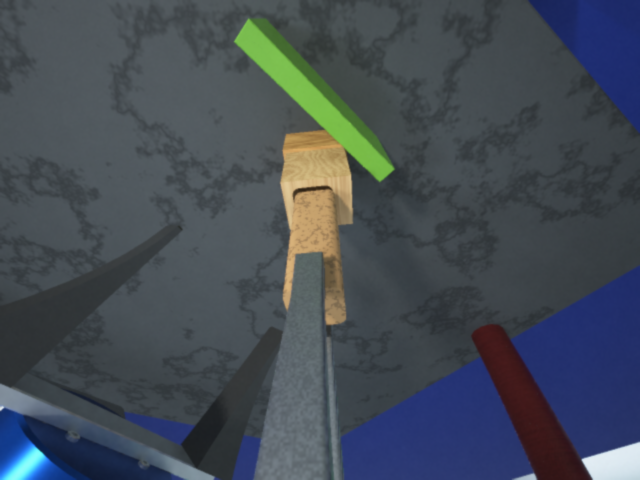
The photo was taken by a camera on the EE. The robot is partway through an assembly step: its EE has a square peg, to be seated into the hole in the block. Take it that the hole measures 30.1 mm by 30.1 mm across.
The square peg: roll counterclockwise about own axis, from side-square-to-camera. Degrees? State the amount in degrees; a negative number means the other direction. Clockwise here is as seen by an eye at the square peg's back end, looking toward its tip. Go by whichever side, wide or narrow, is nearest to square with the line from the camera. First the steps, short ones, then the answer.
Across its tip, its midline runs from [297, 210] to [336, 206]
Square to the camera, that would run from [296, 208] to [336, 208]
So it's rolled about 8° counterclockwise
Answer: 8
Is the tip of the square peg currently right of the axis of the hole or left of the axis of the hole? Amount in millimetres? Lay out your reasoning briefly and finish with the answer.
Tip at [316, 208], hole at [314, 204]
Gap along the axis ≈ 4.0 mm
Pushed straight in, it lands at [316, 205]
Its miss has a component of 2.4 px right
Scale that way ≈ 1.32 px/mm
Offset = 2.4 / 1.32 = 1.8 mm
Answer: 1.8 mm right
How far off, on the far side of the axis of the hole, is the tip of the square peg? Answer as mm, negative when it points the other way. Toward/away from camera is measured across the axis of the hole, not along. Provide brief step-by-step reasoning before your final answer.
Tip at [316, 208], hole at [314, 204]
Gap along the axis ≈ 4.0 mm
Pushed straight in, it lands at [316, 205]
Its miss has a component of 0.9 px away from the camera
Scale that way ≈ 1.15 px/mm
Offset = 0.9 / 1.15 = 0.8 mm
Answer: 0.8
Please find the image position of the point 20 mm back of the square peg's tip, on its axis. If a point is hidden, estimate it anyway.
[316, 224]
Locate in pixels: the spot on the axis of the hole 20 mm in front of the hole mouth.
[314, 219]
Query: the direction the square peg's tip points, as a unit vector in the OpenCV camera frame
[0.00, -0.64, 0.77]
